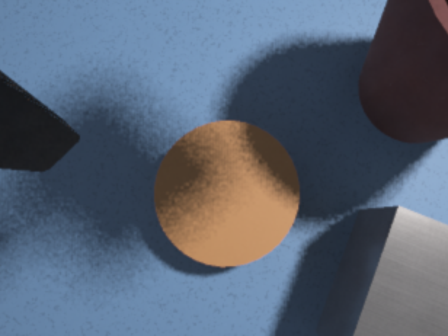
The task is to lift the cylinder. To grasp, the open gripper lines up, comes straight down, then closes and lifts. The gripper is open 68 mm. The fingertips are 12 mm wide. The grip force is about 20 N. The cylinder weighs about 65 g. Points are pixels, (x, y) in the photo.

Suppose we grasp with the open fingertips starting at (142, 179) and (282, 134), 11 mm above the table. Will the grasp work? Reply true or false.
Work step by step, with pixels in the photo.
Way in: clear.
The fingers overlap it by 14 mm from their tips.
Width at the pads: 56 mm
Once gripped, the pads press on it about 25° from head-on.
Weight: about 65 g
Center of mass: (228, 193), 18 mm horizontally from the middle of where it's gripped
The pads can hold that.
Answer: true
